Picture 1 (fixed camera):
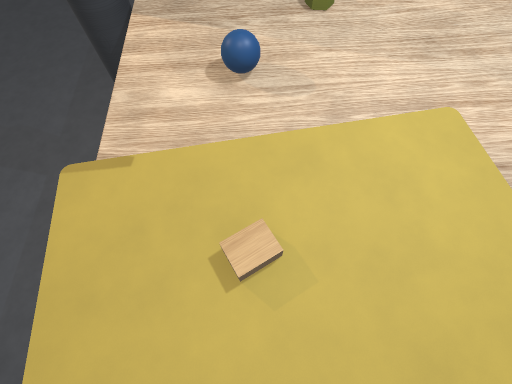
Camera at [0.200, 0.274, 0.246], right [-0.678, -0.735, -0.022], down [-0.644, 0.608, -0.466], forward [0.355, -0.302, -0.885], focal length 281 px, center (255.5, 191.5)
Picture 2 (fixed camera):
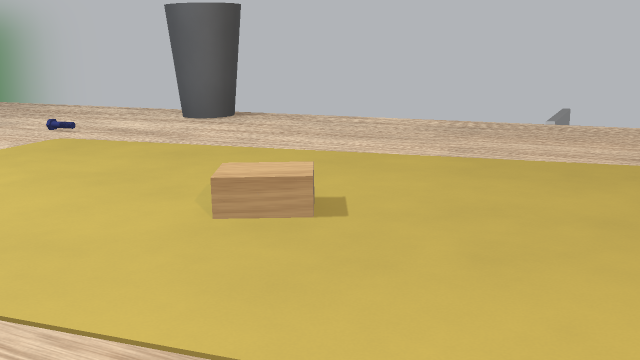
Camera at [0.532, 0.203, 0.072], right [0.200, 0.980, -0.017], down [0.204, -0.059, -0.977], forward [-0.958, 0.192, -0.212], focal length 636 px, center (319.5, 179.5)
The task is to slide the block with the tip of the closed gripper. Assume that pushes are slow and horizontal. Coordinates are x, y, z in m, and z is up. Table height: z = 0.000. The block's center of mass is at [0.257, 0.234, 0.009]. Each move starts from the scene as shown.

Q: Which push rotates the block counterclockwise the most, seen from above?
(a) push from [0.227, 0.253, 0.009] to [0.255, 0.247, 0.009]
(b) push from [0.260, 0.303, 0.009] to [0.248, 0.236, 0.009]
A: (b)

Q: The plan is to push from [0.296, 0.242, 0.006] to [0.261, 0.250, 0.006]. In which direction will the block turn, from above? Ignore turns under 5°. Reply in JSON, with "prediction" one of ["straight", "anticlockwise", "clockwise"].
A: {"prediction": "anticlockwise"}

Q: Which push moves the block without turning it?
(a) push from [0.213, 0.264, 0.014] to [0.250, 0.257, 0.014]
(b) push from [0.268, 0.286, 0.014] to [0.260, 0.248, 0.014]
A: (b)

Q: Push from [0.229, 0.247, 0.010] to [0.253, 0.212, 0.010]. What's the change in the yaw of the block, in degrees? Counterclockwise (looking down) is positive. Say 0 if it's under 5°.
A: 35
